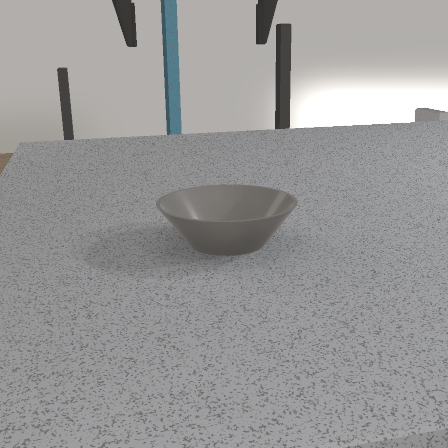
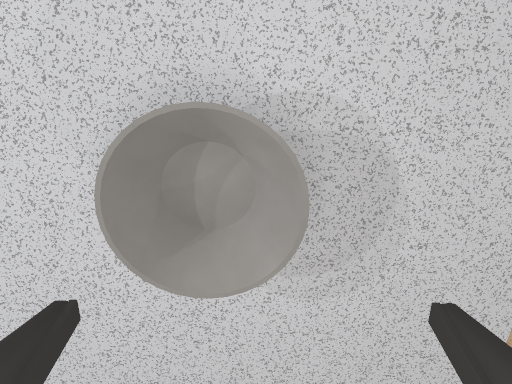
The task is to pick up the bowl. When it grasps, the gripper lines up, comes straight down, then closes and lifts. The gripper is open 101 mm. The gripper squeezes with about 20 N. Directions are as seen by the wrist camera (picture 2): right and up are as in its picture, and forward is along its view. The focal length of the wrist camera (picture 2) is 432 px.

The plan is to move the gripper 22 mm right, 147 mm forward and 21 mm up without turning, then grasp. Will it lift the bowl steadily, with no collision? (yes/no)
no

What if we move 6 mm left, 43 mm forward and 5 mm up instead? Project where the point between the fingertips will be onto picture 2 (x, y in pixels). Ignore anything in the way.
[238, 266]

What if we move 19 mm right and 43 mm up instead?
[318, 159]
